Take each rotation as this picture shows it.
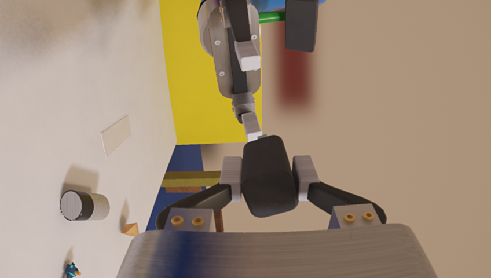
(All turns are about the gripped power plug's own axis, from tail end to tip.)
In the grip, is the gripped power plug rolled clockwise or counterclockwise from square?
Counterclockwise
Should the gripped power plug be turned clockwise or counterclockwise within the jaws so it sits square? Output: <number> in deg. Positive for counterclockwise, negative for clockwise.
-17.8
